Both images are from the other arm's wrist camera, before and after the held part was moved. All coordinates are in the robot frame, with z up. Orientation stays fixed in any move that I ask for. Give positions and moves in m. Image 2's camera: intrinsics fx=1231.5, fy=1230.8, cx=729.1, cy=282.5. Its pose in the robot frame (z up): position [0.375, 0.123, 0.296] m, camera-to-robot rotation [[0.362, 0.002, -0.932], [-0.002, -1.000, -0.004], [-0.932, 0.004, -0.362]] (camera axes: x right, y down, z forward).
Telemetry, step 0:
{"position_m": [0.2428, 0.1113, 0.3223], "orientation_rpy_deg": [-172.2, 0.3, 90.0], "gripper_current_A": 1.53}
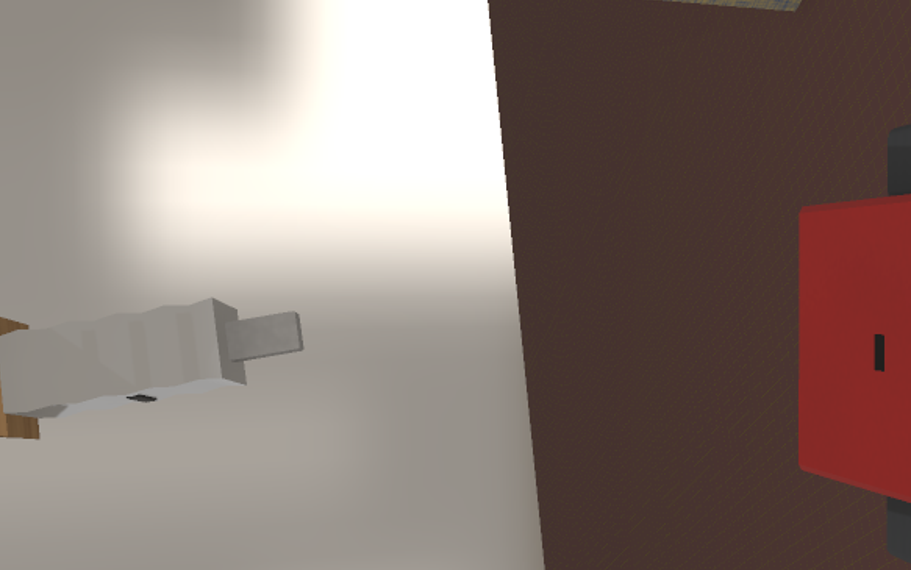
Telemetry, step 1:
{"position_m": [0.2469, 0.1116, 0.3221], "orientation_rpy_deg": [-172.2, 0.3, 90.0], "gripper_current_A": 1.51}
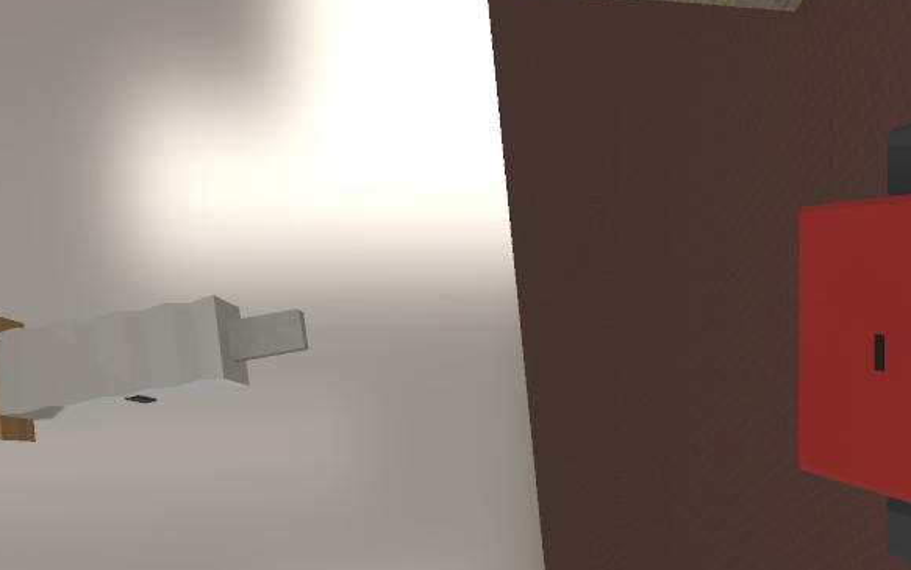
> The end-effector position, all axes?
[0.2469, 0.1116, 0.3221]

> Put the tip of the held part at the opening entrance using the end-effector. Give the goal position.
[0.2428, 0.1078, 0.2606]

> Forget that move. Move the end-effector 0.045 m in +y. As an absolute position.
[0.2469, 0.1566, 0.3221]
